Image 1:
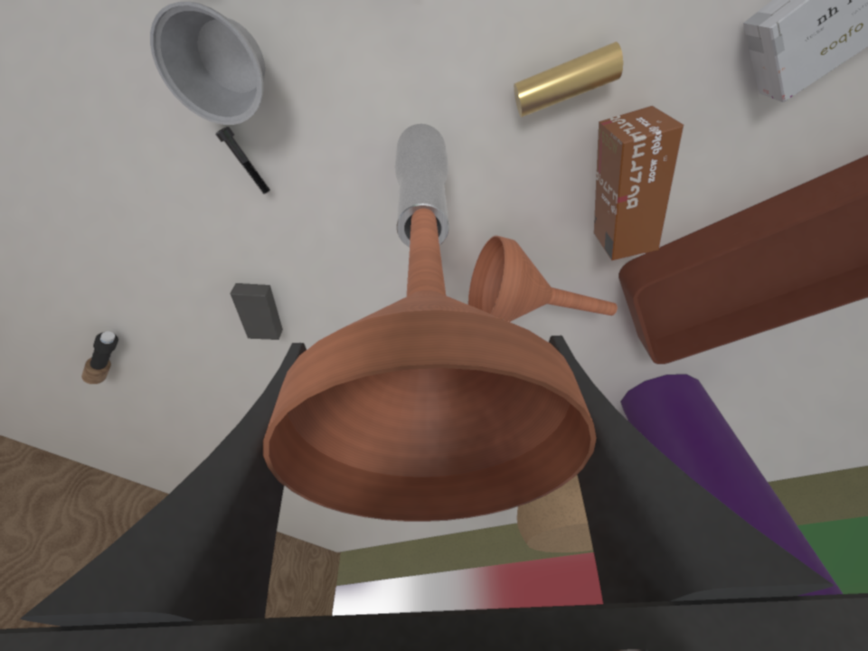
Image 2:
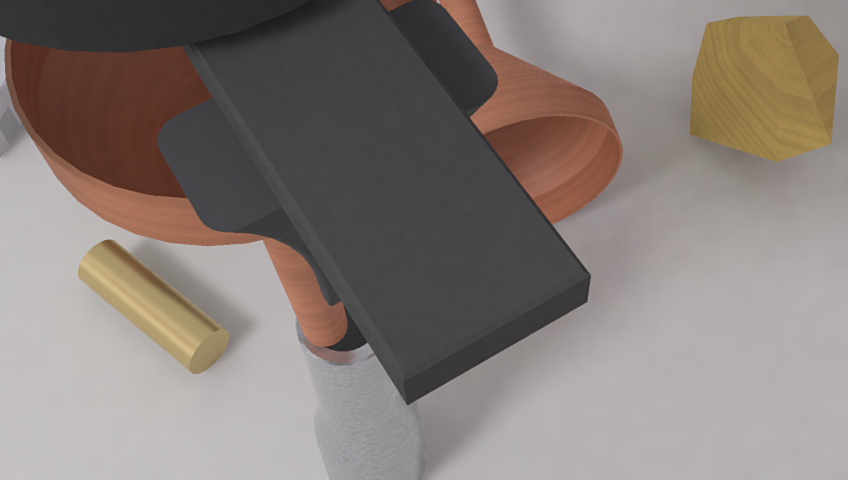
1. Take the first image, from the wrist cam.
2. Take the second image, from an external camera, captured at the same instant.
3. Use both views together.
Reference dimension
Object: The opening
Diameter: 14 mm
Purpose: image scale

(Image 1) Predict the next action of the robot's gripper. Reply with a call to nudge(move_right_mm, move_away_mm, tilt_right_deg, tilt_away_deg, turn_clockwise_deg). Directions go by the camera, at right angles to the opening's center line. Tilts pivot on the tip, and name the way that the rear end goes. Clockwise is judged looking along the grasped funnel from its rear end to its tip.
nudge(-0.4, 4.0, 0, 2, 0)

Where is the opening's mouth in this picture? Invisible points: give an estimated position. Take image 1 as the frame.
x=422, y=229

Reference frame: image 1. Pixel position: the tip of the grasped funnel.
x=423, y=220

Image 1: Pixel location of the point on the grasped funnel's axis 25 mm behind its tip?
x=424, y=257

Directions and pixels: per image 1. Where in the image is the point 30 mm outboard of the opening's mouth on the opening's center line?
x=423, y=279

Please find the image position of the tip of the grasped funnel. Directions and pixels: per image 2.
x=325, y=325

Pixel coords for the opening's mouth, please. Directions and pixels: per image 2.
x=344, y=319

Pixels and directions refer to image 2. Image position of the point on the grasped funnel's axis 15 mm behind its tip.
x=313, y=291

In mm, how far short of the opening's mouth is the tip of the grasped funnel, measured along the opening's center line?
0.7 mm

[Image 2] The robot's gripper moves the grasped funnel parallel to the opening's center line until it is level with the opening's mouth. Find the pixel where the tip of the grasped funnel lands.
x=325, y=327

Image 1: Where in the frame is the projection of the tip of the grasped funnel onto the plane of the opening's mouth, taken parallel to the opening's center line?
x=423, y=219
